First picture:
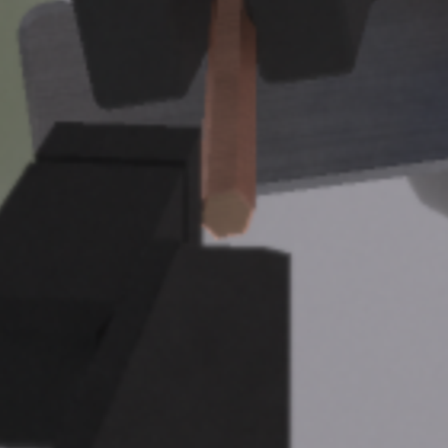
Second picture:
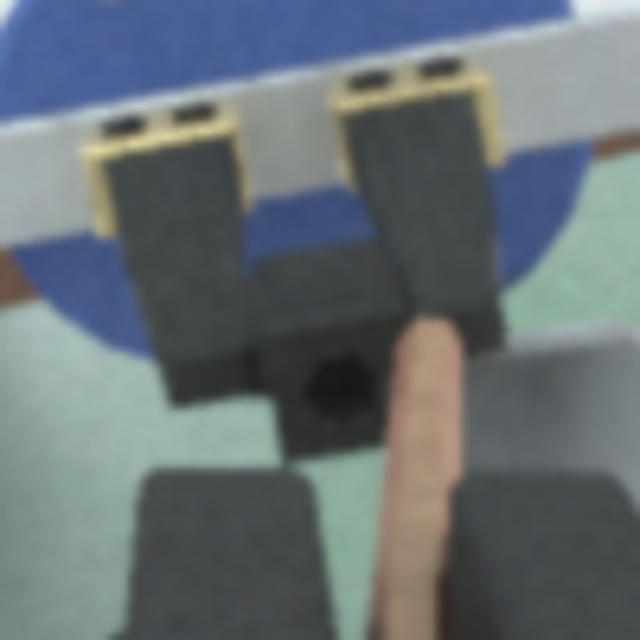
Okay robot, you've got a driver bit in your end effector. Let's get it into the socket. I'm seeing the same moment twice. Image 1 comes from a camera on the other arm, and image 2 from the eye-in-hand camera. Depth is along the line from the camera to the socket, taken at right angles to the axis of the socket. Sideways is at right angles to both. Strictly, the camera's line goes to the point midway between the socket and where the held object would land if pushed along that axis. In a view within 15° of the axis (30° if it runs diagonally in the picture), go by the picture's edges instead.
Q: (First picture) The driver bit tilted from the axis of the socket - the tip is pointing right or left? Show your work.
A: Tip at (226, 215)
30 mm back along its center line: (233, 34)
If it were straight, that would be at (285, 54)
The difference has a component of 56.6 px left
At about 13.76 px/mm, that's 56.6 / 13.76 = 4.1 mm
Its back end leans asin(4.1 / 30) = 8° that way, so its tip points right
Answer: right

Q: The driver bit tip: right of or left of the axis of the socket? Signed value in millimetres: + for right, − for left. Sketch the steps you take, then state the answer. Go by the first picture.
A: Tip at (226, 215), socket at (129, 188)
Gap along the axis ≈ 2.5 mm
Pushed straight in, it lands at (220, 232)
Its miss has a component of 100.4 px right
Scale that way ≈ 17.49 px/mm
Offset = 100.4 / 17.49 = 5.7 mm
Answer: 5.7

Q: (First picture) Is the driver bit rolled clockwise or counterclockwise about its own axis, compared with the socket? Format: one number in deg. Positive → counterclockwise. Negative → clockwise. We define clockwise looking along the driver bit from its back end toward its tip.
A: -11

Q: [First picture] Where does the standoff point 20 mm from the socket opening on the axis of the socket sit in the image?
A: (186, 75)

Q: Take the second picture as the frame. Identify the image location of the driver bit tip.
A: (430, 343)

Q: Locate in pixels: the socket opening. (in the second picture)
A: (342, 390)

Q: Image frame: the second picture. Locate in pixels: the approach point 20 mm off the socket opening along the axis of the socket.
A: (366, 502)

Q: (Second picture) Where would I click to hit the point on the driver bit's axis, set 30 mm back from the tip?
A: (415, 569)

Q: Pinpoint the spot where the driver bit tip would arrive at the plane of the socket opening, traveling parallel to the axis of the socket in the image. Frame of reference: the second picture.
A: (426, 333)
